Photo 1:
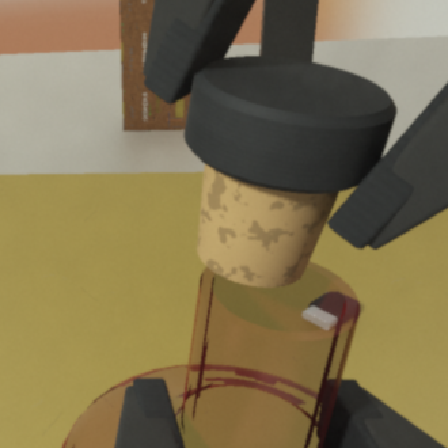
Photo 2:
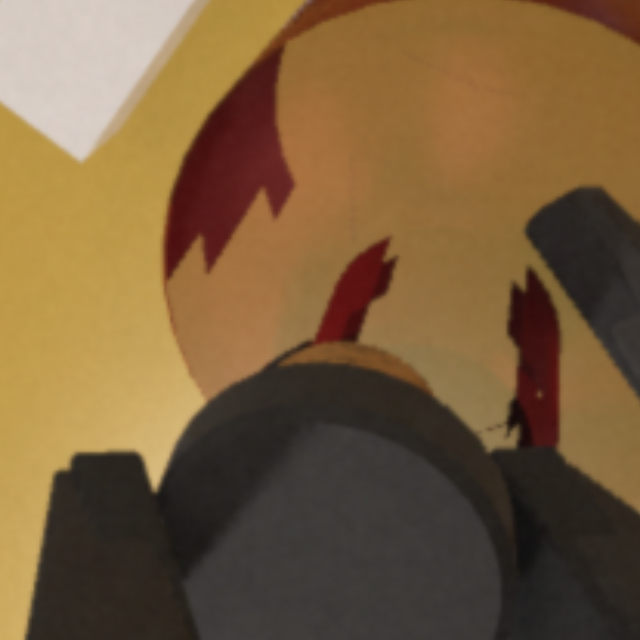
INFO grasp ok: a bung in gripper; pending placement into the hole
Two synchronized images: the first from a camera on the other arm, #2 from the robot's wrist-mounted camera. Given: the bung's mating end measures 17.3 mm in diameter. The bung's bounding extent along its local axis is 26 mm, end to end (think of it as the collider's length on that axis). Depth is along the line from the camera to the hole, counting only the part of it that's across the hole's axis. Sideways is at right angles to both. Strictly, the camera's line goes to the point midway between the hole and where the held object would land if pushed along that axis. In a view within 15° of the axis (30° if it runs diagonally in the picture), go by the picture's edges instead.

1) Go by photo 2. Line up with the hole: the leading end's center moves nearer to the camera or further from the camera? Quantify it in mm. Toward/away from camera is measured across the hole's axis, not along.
Further, 1.0 mm

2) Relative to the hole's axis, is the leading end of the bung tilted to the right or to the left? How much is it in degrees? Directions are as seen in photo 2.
Left, 3 degrees

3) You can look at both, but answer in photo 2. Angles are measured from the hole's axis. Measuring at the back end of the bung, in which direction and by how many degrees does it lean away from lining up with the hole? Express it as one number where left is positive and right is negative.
-3°

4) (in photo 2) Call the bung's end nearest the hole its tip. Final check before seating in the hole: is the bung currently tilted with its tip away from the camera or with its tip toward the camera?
It is tilted with its tip 2° away from the camera.

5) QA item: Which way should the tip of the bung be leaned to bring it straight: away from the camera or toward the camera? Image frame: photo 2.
The tip should be leaned 2° toward the camera.

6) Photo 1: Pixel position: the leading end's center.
(249, 257)

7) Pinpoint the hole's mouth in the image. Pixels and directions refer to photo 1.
(277, 292)

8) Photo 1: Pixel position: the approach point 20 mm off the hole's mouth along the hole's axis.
(305, 158)

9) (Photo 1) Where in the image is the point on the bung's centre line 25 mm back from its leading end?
(293, 87)

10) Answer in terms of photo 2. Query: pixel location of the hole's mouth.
(417, 444)

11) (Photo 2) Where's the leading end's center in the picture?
(347, 427)

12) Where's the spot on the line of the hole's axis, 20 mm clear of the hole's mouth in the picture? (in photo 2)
(393, 563)

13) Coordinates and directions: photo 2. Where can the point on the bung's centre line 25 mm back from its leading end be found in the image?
(322, 574)

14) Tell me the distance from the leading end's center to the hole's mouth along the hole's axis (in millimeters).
2.7 mm

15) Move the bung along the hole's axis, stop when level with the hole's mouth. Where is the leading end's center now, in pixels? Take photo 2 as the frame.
(351, 414)

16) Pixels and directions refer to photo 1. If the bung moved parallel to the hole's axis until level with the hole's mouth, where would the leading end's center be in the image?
(247, 273)
